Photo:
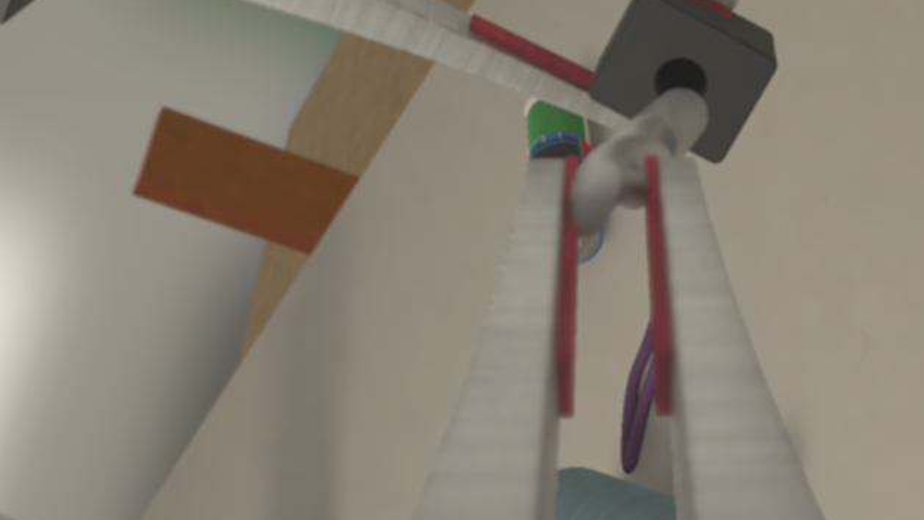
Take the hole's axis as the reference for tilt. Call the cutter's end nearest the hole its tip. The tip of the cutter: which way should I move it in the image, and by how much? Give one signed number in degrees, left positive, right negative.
5°
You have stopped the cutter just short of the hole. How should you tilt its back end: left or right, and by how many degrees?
Right, 5°
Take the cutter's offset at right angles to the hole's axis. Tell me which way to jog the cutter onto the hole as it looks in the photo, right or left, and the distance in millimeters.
Left, 0.7 millimeters
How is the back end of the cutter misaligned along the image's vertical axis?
Tilted up
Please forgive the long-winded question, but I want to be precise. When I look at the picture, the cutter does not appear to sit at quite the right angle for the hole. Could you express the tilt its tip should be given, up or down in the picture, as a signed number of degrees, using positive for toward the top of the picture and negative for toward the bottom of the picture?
+9°
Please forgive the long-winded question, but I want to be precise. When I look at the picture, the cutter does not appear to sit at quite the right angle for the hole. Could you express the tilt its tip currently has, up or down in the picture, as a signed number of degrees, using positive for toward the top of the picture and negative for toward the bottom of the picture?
-9°
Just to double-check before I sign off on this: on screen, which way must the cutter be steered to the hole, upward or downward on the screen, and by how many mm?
Downward, 1.1 mm
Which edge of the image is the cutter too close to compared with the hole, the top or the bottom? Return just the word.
top
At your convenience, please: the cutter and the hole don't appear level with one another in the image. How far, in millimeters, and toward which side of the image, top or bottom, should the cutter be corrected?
Toward the bottom, 1.1 mm
